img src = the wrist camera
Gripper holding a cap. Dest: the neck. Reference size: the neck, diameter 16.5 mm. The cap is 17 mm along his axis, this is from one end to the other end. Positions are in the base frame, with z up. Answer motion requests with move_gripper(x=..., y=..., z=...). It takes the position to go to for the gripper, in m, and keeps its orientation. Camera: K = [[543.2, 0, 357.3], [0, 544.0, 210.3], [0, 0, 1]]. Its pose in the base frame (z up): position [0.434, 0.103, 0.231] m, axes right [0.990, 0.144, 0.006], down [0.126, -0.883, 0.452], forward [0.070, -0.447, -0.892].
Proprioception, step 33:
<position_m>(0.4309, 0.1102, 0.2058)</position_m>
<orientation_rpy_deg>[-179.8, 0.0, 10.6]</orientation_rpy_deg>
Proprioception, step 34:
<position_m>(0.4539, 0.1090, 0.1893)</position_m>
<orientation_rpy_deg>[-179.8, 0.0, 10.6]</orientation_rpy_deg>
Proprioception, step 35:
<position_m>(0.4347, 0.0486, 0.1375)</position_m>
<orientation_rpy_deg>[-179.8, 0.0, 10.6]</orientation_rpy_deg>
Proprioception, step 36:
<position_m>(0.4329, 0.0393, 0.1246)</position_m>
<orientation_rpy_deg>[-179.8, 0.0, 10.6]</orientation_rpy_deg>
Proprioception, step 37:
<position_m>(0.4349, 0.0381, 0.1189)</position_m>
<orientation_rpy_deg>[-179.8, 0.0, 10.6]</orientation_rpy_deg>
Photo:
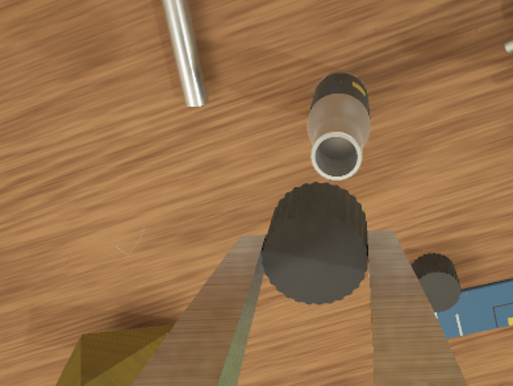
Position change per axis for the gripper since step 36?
(0.0020, -0.0012, -0.0057)

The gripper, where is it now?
(0.4349, 0.0381, 0.1189)

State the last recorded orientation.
[-179.8, 0.0, 10.6]
